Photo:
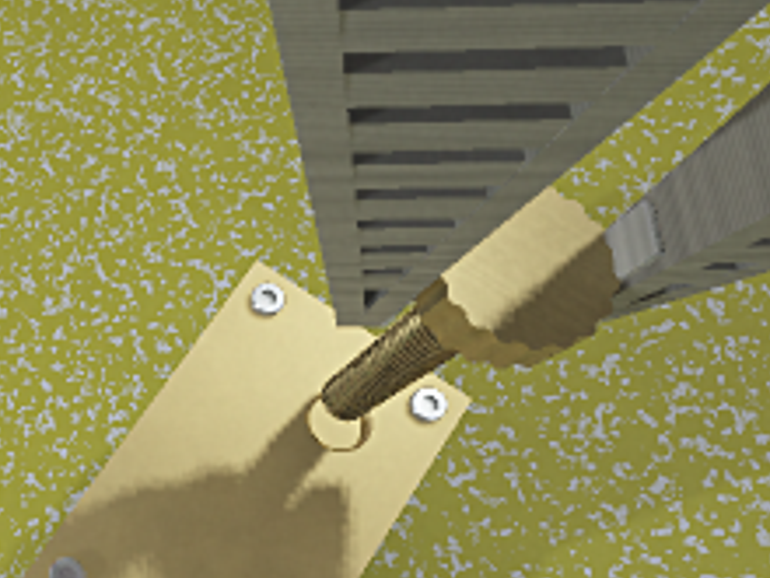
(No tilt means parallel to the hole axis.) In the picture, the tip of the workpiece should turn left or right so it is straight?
right
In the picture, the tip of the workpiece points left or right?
left
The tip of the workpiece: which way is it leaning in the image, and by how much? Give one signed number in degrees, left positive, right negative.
2°
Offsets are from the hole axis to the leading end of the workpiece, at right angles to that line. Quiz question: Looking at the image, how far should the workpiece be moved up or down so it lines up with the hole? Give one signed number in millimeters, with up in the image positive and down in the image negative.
-2.6 mm
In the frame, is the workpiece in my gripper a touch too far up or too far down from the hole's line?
up
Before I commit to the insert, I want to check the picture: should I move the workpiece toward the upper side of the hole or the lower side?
Move it toward the lower side in the picture.
